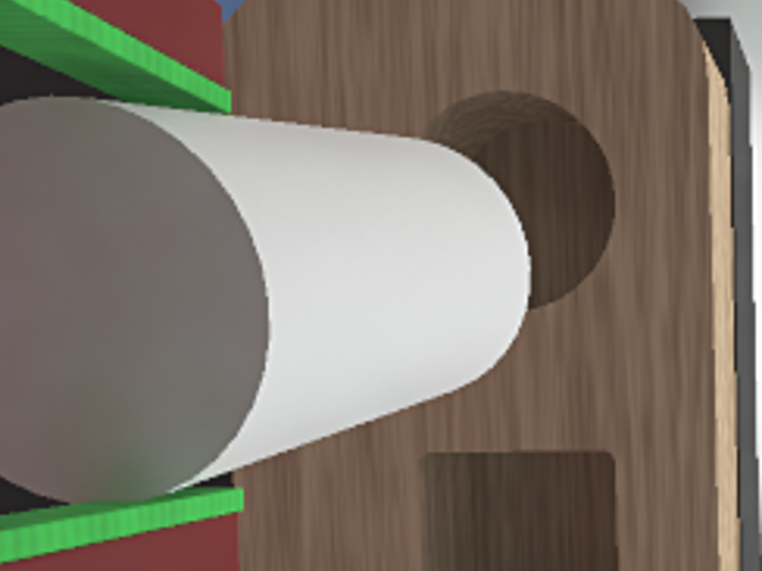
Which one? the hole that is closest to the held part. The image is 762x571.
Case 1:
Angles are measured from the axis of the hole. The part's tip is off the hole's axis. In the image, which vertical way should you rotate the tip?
Down

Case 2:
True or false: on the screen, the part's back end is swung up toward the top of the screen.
False

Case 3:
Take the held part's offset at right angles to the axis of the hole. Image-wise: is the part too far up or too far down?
Too far down

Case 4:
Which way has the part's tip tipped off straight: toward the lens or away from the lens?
Toward the lens, by 3.9°.
